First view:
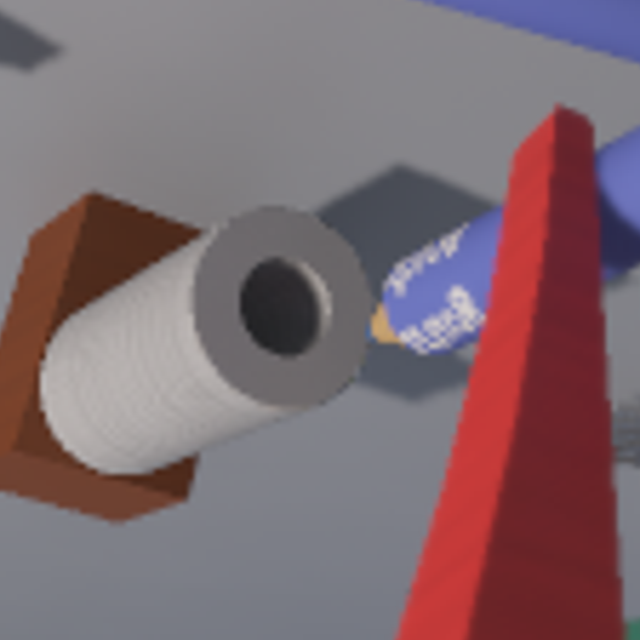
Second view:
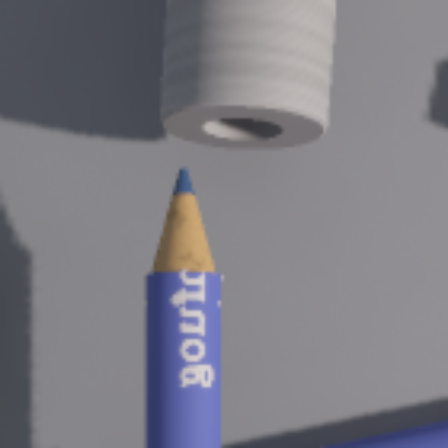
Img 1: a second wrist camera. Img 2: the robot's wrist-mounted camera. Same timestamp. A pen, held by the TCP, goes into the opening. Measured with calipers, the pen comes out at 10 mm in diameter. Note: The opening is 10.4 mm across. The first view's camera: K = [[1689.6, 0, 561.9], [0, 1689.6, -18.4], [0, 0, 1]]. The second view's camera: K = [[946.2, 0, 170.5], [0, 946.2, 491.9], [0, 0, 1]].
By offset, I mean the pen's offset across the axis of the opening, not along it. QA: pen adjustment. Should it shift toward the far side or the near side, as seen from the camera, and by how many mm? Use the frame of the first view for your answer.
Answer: Near side, 4.3 mm
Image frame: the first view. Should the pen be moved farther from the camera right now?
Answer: No
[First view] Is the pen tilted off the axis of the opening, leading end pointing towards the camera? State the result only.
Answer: No
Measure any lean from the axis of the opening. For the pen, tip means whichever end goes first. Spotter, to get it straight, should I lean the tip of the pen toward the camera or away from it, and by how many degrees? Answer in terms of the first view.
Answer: Toward the camera, 2.8°
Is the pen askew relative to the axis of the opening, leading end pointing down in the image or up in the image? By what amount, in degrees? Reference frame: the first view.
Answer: Down, 1.9°
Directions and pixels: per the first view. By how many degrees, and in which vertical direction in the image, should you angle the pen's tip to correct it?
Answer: 1.9° up
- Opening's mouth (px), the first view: (285, 306)
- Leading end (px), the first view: (369, 334)
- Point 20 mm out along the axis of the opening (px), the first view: (380, 259)
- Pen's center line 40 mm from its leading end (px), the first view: (576, 229)
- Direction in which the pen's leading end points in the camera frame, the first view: [-0.52, 0.38, 0.76]
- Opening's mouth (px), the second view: (242, 129)
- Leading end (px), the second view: (183, 169)
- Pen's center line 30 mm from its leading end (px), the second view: (183, 403)
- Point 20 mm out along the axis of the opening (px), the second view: (232, 286)
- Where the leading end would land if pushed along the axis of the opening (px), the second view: (186, 122)
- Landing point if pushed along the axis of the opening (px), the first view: (342, 346)
